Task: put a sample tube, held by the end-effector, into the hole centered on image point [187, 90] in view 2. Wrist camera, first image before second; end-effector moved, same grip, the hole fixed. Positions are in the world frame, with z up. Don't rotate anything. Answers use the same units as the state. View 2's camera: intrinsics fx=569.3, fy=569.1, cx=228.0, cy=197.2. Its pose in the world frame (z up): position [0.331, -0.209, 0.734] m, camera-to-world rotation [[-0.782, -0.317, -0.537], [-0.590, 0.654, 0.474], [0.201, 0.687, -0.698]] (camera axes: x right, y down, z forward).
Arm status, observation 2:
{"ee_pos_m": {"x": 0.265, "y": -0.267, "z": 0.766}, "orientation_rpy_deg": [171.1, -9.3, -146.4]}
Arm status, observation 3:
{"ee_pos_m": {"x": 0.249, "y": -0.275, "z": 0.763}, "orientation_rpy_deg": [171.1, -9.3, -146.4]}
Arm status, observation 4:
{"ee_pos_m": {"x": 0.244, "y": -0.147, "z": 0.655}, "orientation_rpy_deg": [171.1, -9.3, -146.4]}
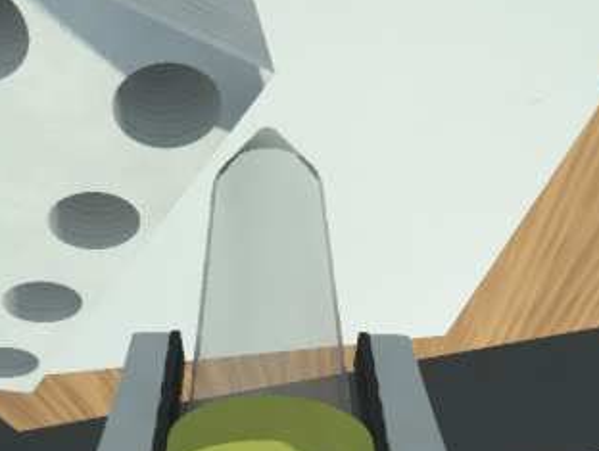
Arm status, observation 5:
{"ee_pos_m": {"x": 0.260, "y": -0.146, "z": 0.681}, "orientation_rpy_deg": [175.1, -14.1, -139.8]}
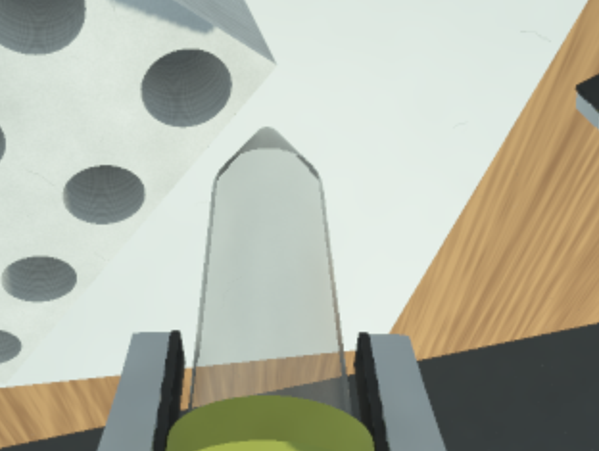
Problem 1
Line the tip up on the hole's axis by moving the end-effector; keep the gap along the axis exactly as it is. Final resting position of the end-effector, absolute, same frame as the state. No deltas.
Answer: {"x": 0.274, "y": -0.135, "z": 0.681}
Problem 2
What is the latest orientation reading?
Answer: [175.1, -14.1, -139.8]
